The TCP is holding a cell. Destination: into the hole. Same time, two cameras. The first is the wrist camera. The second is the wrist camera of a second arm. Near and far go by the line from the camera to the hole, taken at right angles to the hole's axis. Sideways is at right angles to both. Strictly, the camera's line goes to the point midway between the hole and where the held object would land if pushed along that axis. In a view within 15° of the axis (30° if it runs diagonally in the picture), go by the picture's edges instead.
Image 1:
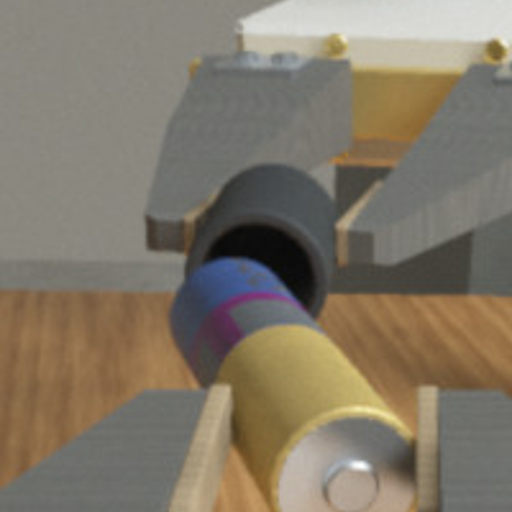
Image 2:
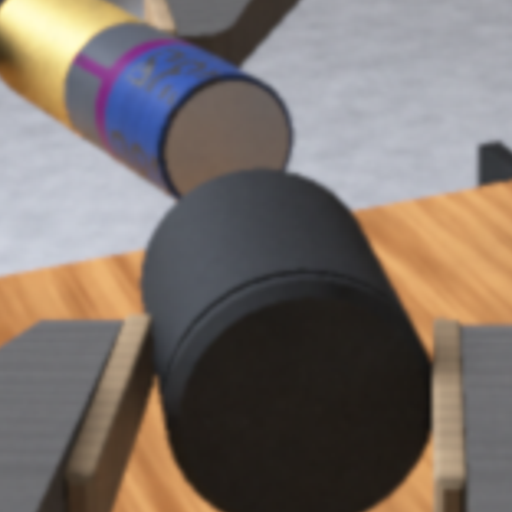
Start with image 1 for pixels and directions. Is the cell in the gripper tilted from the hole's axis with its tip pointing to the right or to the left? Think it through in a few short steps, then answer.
Tip at [229, 316]
50 mm back along its center line: [348, 484]
If it were straight, that would be at [163, 497]
The difference has a component of 171.4 px to the right
At about 11.38 px/mm, that's 171.4 / 11.38 = 15.1 mm
Its back end leans asin(15.1 / 50) = 18° that way, so its tip points to the left
=> Left
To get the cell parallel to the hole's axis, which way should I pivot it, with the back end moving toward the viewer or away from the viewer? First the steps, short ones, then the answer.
Tip at [229, 316]
50 mm back along its center line: [348, 484]
If it were straight, that would be at [163, 497]
The difference has a component of 58.1 px toward the viewer
At about 10.37 px/mm, that's 58.1 / 10.37 = 5.6 mm
Its back end leans asin(5.6 / 50) = 6° that way, so its tip points away from the viewer
=> Away
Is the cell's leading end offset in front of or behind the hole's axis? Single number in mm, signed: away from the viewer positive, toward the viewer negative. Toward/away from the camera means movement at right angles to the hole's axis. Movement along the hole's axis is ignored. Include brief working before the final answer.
Image 1: tip at [229, 316], hole at [256, 280]
Image 2: tip at [228, 146], hole at [257, 278]
Let g be the gap along the axis, d the offset away from image 1's camera, and s the offset to the right in image 1
s ≈ -1.7 mm
In image 1 it looks 4.9 mm out along the axis: 0.31 g + 0.95 d + 0.01 s = 4.9
In image 2 it looks 12.9 mm out along the axis: 0.35 g - 0.93 d - 0.05 s = 12.9
Solving: g = 27.0 mm, d = -3.6 mm
=> -3.6
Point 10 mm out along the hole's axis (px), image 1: [248, 303]
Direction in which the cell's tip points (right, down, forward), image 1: [-0.32, -0.31, 0.90]
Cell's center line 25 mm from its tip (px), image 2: [129, 88]
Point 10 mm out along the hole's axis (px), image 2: [244, 240]
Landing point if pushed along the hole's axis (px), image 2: [261, 233]
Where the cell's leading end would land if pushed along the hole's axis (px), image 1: [252, 252]
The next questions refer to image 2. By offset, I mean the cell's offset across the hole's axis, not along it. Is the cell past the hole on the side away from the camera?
No
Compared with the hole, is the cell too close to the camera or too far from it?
Too close
